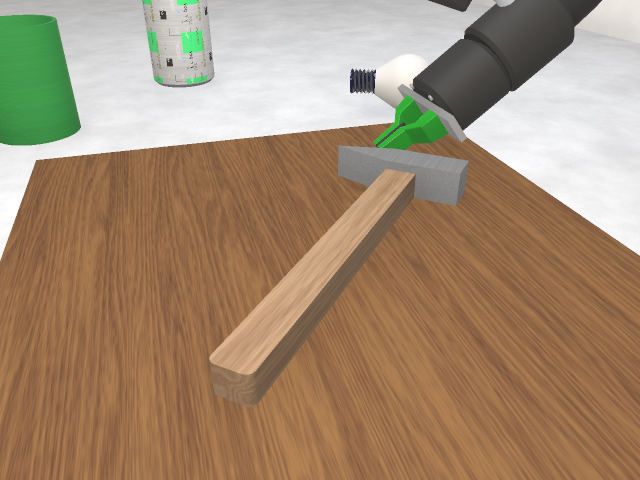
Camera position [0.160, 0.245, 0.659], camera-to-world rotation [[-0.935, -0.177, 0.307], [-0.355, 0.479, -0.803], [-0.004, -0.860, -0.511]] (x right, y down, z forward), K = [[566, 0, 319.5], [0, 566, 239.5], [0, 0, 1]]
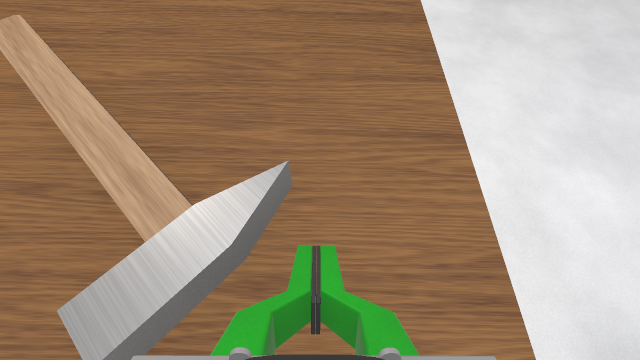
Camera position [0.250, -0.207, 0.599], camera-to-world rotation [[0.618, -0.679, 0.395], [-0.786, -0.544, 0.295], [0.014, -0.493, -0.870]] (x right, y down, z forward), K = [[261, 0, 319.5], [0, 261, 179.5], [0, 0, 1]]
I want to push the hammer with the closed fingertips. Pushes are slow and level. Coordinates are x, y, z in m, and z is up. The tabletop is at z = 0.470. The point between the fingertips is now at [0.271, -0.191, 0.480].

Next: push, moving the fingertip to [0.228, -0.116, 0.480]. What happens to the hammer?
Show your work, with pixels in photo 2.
The push goes from [316, 260] to [134, 232].
In photo 2, it goes mostly left.
The center of mass is at [171, 233].
The push's line passes through the center of mass.
Pushing left, through the center of mass, slides it with almost no turn.
Answer: It slides along with almost no turn.
